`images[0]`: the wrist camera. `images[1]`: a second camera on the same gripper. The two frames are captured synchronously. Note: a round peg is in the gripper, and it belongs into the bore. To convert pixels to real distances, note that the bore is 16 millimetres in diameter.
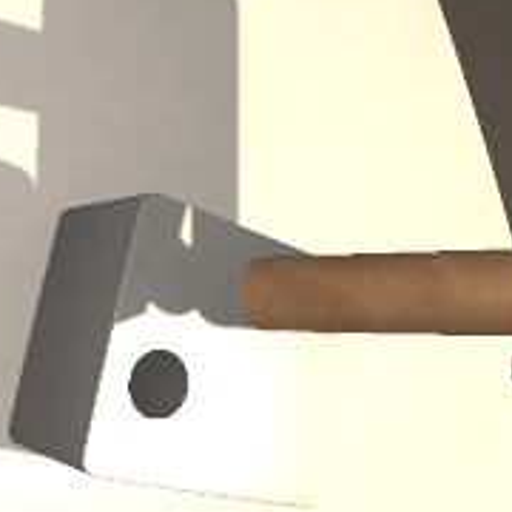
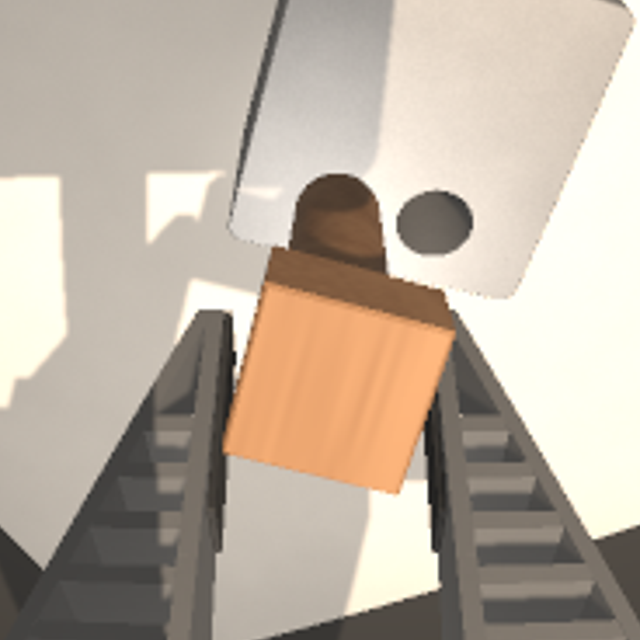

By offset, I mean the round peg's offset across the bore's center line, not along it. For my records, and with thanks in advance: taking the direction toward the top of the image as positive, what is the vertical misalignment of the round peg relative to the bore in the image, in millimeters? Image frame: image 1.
+21.5 mm
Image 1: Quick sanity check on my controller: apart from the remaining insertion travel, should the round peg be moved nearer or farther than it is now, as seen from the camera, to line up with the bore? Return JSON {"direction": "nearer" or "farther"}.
{"direction": "nearer"}
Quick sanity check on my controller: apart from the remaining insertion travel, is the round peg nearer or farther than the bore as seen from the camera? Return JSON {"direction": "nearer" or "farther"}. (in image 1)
{"direction": "farther"}
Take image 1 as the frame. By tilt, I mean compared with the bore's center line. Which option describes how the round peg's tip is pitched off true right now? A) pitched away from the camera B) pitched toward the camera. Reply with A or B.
B
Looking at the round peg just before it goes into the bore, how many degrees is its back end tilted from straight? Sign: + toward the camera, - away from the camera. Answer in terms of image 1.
-16°
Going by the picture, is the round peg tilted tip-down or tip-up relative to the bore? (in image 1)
tip-down
